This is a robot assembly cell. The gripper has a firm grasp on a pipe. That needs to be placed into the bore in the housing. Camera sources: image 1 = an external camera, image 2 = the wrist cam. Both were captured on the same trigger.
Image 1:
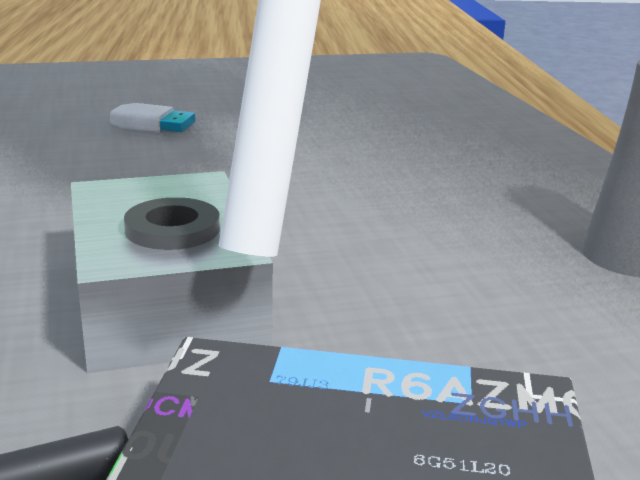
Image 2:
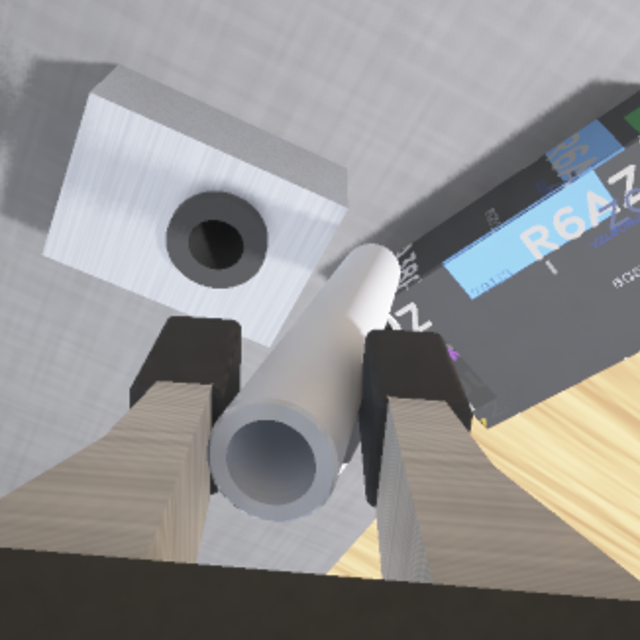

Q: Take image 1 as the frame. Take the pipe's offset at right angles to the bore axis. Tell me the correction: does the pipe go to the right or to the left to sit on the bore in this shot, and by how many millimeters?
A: To the left, 18.0 millimeters
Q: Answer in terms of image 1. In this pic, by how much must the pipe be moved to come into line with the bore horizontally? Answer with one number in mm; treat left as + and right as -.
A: +18.0 mm
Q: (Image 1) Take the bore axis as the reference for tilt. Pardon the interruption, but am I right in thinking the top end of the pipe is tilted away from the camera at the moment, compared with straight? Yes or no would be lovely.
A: Yes
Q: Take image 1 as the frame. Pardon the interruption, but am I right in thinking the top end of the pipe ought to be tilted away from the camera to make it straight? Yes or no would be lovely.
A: No
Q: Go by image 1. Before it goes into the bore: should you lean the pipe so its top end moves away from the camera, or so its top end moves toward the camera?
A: toward
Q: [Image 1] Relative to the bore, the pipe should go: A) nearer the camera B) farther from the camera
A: B
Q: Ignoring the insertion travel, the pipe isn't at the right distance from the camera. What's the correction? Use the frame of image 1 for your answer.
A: Move it farther from the camera.
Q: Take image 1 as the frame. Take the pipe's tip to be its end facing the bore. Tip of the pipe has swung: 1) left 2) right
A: 1
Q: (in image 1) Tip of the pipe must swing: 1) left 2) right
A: 2
